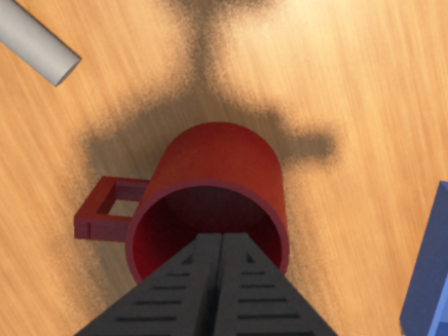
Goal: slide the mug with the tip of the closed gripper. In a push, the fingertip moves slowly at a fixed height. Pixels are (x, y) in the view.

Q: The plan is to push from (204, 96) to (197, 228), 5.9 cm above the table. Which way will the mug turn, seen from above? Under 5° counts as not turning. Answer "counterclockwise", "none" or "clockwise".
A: none
